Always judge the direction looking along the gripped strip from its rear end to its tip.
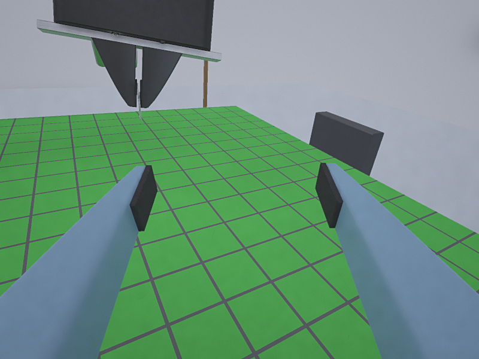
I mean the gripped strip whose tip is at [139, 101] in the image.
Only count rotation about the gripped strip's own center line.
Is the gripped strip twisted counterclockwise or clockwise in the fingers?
clockwise
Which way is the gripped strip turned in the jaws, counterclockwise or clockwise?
clockwise
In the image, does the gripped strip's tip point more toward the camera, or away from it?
toward
